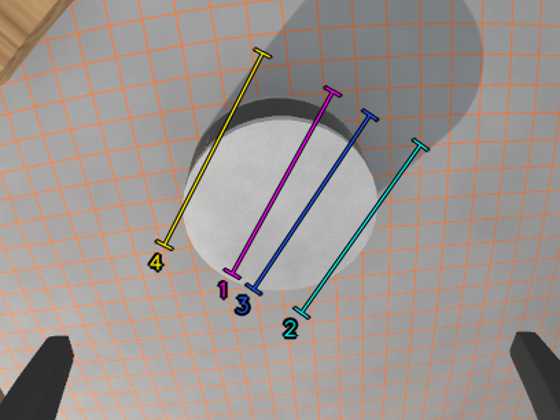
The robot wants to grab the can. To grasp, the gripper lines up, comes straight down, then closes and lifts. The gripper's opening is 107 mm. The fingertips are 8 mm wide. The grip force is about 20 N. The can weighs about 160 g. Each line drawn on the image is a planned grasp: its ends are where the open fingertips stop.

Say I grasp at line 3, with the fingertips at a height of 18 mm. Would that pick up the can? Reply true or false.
true
